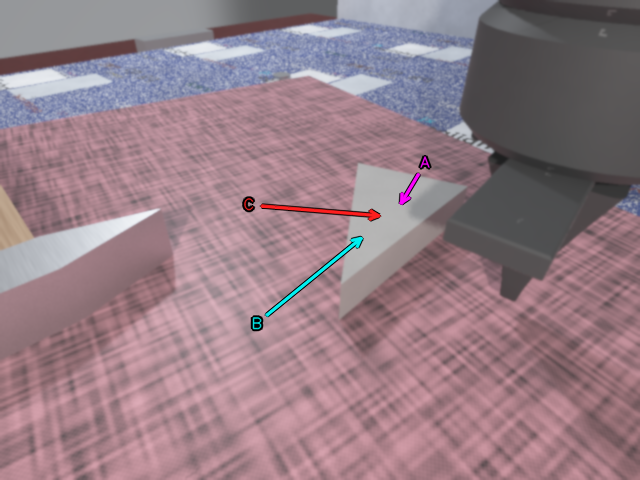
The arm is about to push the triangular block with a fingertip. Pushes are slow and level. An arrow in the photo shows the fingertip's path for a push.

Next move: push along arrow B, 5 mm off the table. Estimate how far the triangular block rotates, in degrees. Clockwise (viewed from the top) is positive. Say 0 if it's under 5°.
-13
